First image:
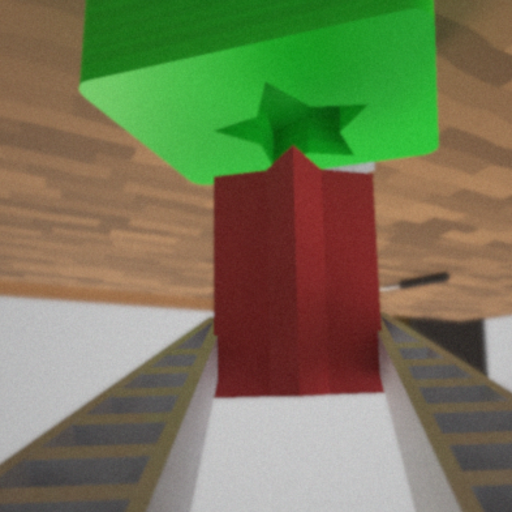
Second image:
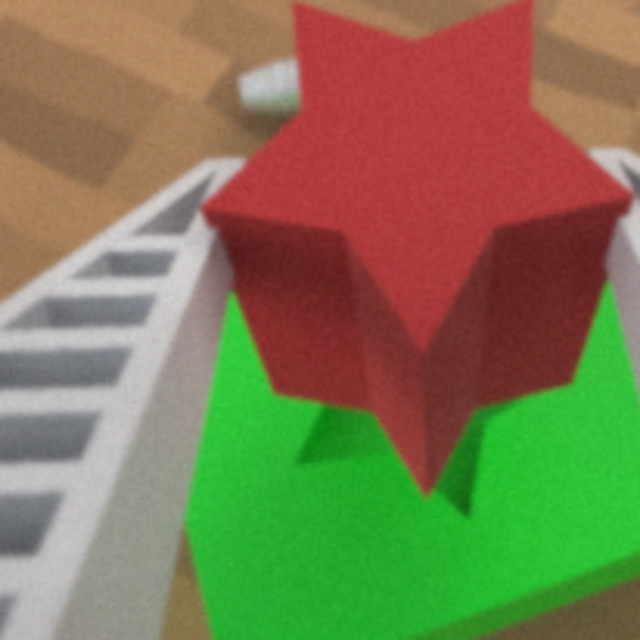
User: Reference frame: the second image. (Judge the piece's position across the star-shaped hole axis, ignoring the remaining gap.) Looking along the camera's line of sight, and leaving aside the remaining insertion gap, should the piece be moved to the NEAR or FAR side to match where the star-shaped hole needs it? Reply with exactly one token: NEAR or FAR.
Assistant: FAR

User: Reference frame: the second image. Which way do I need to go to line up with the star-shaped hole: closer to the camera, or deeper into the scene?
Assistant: Deeper into the scene.

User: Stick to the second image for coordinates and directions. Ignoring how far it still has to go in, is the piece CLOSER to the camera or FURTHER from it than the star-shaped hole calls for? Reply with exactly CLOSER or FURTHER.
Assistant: CLOSER

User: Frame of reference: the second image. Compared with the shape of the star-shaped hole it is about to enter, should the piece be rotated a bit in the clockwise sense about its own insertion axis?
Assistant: No

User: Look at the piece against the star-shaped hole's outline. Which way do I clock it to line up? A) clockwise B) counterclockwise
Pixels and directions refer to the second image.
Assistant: B

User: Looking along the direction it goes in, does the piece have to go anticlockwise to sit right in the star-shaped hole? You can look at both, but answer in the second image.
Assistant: Yes
